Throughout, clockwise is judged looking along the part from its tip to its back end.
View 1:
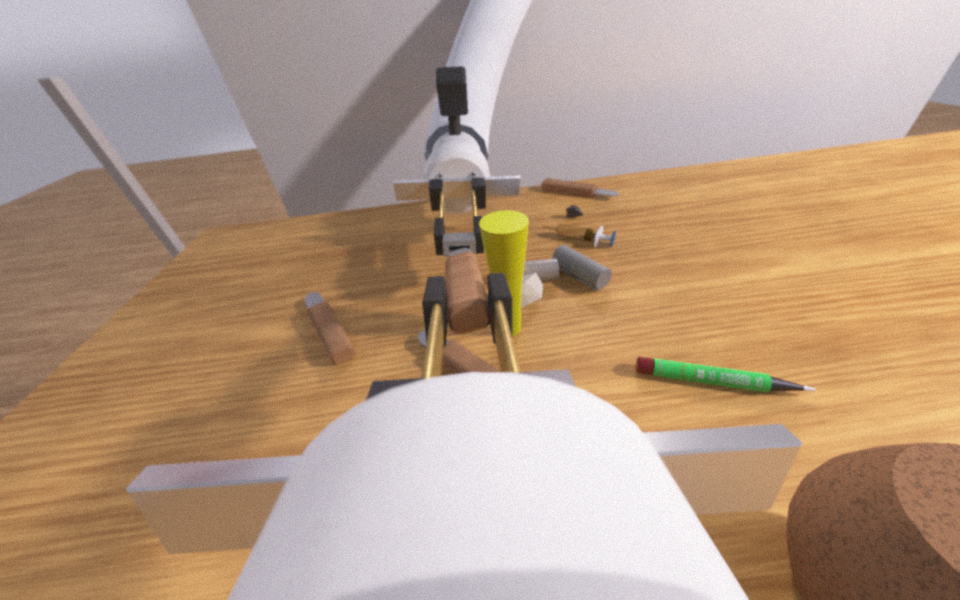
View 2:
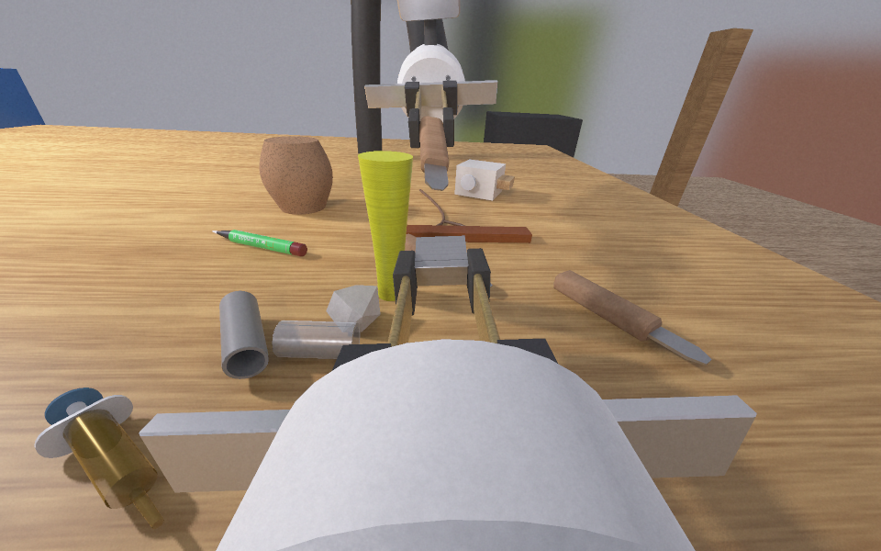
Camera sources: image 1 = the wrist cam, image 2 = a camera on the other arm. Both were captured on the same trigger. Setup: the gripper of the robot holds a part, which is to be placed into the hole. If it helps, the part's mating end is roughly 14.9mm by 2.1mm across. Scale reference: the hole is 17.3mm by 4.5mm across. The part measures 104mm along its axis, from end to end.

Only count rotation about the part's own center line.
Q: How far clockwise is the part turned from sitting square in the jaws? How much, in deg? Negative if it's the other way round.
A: 13
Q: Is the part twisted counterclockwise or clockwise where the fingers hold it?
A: clockwise
